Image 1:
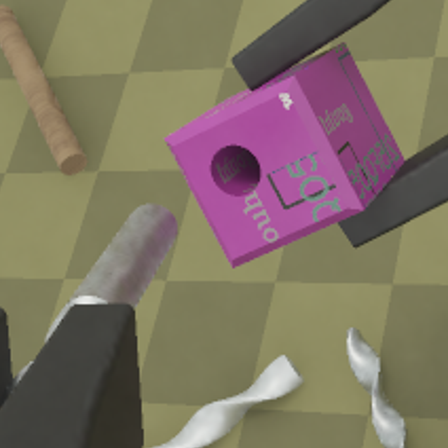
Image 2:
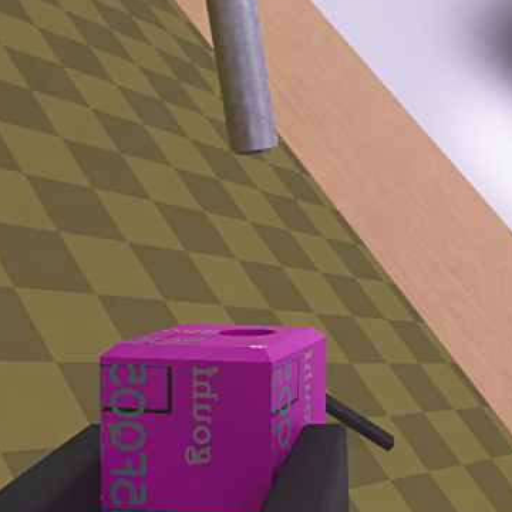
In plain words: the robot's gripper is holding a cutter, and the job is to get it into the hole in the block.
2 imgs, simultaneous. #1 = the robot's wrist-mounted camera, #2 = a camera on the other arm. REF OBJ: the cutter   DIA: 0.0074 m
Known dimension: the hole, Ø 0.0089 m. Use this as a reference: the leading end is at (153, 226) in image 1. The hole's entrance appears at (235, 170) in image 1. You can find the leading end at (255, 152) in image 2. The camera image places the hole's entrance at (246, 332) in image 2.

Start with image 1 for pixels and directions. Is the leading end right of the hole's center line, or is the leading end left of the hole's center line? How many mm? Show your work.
Leading end at (153, 226), hole at (235, 170)
Gap along the axis ≈ 28.5 mm
Pushed straight in, it lands at (225, 171)
Its miss has a component of 10.2 px left
Scale that way ≈ 5.66 px/mm
Offset = 10.2 / 5.66 = 1.8 mm
Answer: left, 1.8 mm
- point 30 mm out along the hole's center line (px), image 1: (160, 229)
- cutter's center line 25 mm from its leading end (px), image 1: (113, 288)
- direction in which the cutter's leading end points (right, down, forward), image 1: [-0.02, -0.19, 0.98]
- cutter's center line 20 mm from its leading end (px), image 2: (234, 22)
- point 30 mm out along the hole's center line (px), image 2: (247, 142)
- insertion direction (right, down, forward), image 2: [-0.01, 1.00, 0.05]
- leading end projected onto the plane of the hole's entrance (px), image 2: (254, 331)
